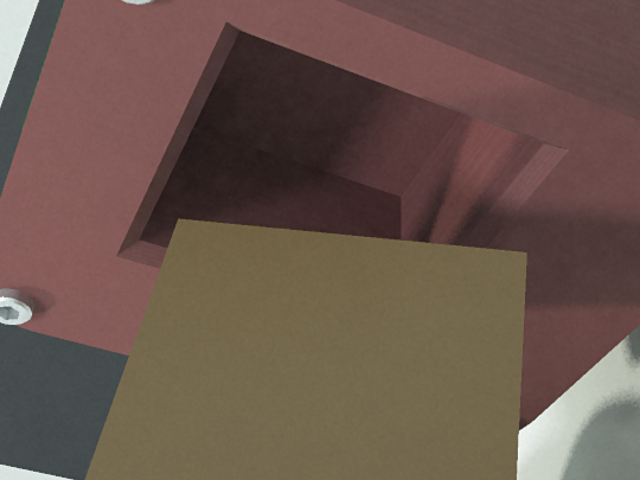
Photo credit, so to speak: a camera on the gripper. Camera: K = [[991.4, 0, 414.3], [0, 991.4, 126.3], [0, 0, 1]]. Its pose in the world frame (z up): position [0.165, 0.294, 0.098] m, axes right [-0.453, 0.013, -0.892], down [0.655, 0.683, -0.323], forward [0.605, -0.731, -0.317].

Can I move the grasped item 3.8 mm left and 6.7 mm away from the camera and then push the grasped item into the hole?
No. That move goes the wrong way. Swing the grasped item's rear end 7 deg right and 4 deg towards the camera, pivoting on its leading end. Roll it 26 deg clockwise, as seen from its rear end. Move the grasped item 3.8 mm left and 6.7 mm towards the camera. Then guide it straight in.

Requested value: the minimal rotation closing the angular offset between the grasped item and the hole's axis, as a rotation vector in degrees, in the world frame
[-5, 0, 6]

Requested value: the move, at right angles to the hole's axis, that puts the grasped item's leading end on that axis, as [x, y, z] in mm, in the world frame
[-4.8, 0.0, 6.1]

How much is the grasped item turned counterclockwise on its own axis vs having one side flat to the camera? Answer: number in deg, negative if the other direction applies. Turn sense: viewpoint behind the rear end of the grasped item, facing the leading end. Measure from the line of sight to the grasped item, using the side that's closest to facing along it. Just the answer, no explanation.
8
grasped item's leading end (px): (356, 329)
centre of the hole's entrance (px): (331, 205)
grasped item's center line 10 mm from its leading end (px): (342, 406)
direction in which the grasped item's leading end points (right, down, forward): [0.11, -0.72, 0.69]
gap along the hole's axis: 13.3 mm
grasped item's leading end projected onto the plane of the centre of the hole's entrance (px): (360, 242)
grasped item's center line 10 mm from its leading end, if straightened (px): (354, 404)
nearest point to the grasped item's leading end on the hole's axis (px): (325, 293)
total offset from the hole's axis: 7.7 mm
